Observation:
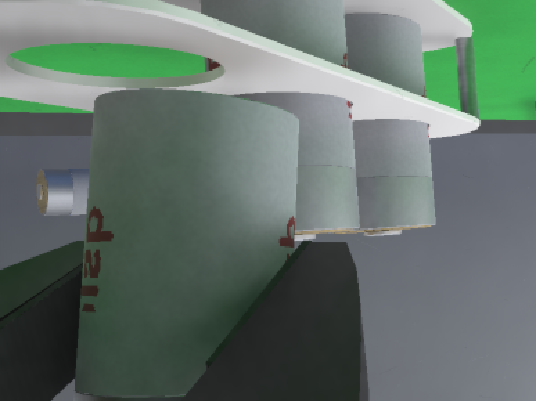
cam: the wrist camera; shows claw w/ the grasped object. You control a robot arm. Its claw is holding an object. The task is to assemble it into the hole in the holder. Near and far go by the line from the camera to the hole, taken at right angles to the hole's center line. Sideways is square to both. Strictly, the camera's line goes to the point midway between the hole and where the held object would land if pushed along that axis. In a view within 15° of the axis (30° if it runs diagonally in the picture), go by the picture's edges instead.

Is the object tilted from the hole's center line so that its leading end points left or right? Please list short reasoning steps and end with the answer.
Leading end at (203, 111)
30 mm back along its center line: (191, 323)
If it were straight, that would be at (217, 320)
The difference has a component of 26.4 px left
At about 7.99 px/mm, that's 26.4 / 7.99 = 3.3 mm
Its back end leans asin(3.3 / 30) = 6° that way, so its leading end points right
Final answer: right
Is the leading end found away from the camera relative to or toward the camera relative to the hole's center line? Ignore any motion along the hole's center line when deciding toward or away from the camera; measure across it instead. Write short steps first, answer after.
Leading end at (203, 111), hole at (122, 68)
Gap along the axis ≈ 7.3 mm
Pushed straight in, it lands at (199, 60)
Its miss has a component of 10.6 px toward the camera
Scale that way ≈ 1.69 px/mm
Offset = 10.6 / 1.69 = 6.3 mm
Final answer: toward
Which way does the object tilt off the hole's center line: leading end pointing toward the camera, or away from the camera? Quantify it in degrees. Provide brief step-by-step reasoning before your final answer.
If it were straight, the object would be seen about 79° from end-on
It's seen about 78° from end-on
Its back end leans 79 - 78 = 1° toward the camera, so its leading end points away from the camera
Final answer: away, 1 degree
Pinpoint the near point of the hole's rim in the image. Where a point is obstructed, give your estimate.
(116, 43)
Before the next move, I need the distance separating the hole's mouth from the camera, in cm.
12.0 cm
